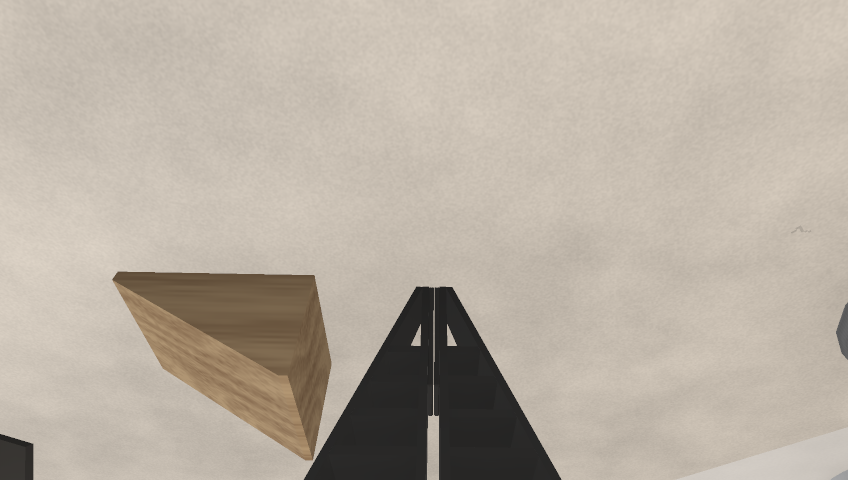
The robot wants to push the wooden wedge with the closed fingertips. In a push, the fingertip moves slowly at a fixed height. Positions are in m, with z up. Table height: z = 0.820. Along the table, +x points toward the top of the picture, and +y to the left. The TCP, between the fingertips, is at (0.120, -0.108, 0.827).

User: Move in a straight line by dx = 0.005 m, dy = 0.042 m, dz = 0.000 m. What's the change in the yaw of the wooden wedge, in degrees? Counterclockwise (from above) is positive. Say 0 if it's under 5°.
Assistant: 37

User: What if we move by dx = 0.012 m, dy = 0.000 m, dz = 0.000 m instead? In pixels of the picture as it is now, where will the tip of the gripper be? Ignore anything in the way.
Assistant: (434, 267)

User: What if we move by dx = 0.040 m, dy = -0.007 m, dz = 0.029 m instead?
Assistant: (484, 269)
